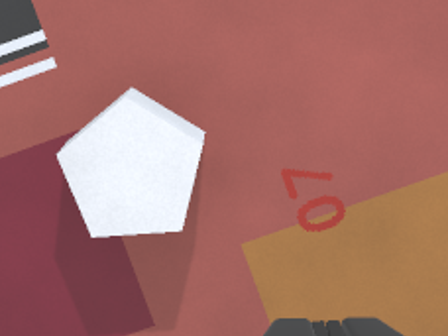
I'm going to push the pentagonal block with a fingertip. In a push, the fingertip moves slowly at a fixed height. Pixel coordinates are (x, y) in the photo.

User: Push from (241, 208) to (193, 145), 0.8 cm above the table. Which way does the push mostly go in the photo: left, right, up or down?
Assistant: up

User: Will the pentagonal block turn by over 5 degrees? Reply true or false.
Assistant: true
